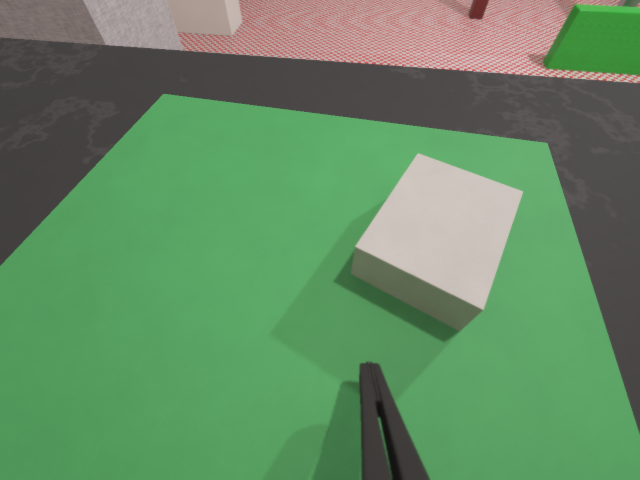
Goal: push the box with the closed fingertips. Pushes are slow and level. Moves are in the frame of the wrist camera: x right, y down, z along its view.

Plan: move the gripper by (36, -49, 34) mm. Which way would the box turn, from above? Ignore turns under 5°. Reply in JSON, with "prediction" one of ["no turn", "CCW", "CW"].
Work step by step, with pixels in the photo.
The push goes from (368, 369) to (427, 247).
In the photo, it goes mostly up.
The center of mass is at (436, 232).
The push's line passes through the center of mass.
Pushing up, through the center of mass, slides it with almost no turn.
Answer: {"prediction": "no turn"}

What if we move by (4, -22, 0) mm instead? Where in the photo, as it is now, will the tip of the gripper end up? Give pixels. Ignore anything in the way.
(379, 314)

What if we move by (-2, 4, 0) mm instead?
(363, 379)

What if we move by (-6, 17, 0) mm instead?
(353, 411)

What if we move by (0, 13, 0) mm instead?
(368, 400)

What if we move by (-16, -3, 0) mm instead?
(328, 360)
